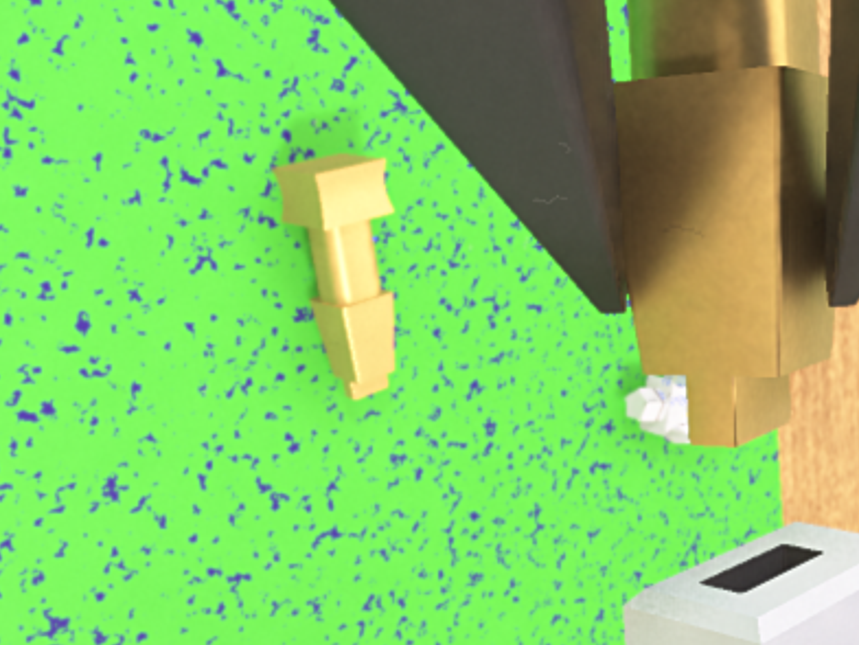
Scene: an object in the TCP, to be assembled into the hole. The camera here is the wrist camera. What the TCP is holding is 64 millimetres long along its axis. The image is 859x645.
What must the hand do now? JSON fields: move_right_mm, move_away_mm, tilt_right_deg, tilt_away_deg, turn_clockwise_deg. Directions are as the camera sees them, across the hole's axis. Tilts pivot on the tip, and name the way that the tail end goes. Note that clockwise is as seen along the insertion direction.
{"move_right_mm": 1.3, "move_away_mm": 1.9, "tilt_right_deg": 0, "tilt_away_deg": -3, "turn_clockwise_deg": 14}
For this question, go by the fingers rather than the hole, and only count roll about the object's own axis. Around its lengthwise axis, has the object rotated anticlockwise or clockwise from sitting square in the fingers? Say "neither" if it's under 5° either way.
Clockwise
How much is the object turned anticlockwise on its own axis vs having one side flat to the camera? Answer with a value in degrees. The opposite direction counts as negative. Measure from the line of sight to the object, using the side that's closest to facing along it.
-25
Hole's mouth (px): (763,567)
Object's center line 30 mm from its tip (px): (726,58)
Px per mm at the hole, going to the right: 11.9
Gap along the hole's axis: 12.0 mm
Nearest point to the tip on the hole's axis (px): (758,427)
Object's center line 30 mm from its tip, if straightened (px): (726,56)
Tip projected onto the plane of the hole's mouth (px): (748,575)
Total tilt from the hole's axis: 3°
